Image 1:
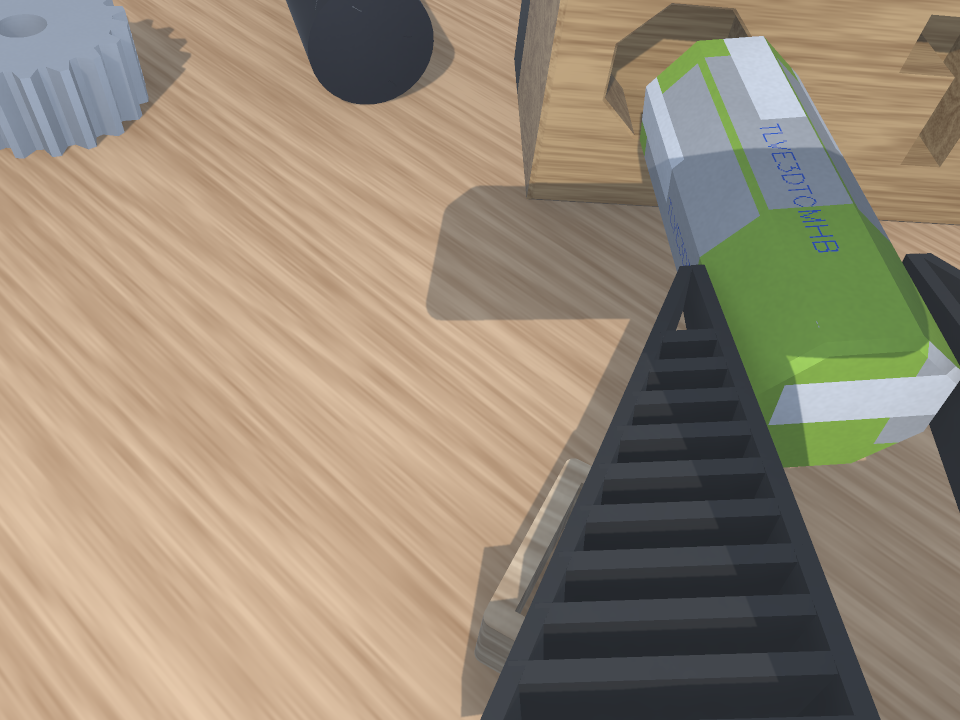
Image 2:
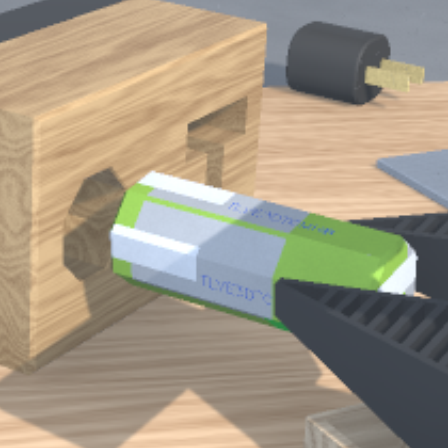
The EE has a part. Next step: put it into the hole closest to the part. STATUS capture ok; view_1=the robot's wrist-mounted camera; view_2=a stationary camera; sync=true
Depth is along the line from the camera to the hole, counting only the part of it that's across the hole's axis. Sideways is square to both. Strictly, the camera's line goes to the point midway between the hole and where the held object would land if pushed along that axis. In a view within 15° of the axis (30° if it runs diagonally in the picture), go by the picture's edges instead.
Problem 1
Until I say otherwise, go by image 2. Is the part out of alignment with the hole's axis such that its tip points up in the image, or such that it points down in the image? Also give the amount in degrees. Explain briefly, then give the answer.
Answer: Tip at (137,227)
50 mm back along its center line: (312,276)
If it were straight, that would be at (311,277)
The difference has a component of 1.8 px up in the image
At about 4.16 px/mm, that's 1.8 / 4.16 = 0.4 mm
Its rear end leans asin(0.4 / 50) = 0° that way
Final answer: 0°

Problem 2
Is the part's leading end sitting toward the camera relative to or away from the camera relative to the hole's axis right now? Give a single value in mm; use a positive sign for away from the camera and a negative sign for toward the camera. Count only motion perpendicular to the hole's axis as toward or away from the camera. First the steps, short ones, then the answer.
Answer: Image 2: tip at (137,227), hole at (96,225)
Image 1: tip at (714,105), hole at (680,78)
Let g be the gap along the axis, d the offset away from image 2's camera, and s the offset downward in image 2
s ≈ -2.6 mm
In image 2 it looks 10.3 mm out along the axis: 0.86 g + 0.52 d = 10.3
In image 1 it looks 4.2 mm across the axis (right is positive): 0.52 d - 0.85 s = 4.2
Solving: g = 9.7 mm, d = 3.8 mm
Final answer: 3.8

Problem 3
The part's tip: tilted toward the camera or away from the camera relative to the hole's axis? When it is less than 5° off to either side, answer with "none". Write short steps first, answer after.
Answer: If it were straight, the part would be seen about 60° from end-on
It's seen about 61° from end-on
Its rear end leans 61 - 60 = 1° away from the camera, so its tip points toward the camera
Final answer: none

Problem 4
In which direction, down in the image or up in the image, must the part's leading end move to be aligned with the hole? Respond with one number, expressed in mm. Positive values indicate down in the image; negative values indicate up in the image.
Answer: 2.6
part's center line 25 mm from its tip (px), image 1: (748,188)
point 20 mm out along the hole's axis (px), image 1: (701,138)
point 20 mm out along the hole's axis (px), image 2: (161,245)
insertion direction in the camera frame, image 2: [-0.84, -0.27, 0.47]
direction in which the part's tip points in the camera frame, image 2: [-0.85, -0.27, 0.46]
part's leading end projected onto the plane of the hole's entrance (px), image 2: (106,218)
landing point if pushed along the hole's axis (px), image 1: (704,77)
